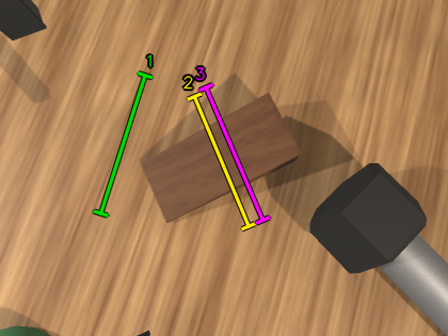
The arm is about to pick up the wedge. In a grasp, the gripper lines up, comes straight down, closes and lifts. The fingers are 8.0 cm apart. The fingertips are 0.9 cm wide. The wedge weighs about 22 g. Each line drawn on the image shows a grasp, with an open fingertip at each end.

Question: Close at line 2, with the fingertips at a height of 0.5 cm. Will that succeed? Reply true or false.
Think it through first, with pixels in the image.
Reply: Open fingertips: [194, 96] and [248, 226]
Way in: clear.
The fingers overlap it by 1.0 cm from their tips.
Width at the pads: 3.6 cm
Once gripped, the pads press on it head-on.
Weight: about 22 g
Center of mass: [234, 152], 0.8 cm horizontally from the middle of where it's gripped
The pads can hold that.
Answer: true
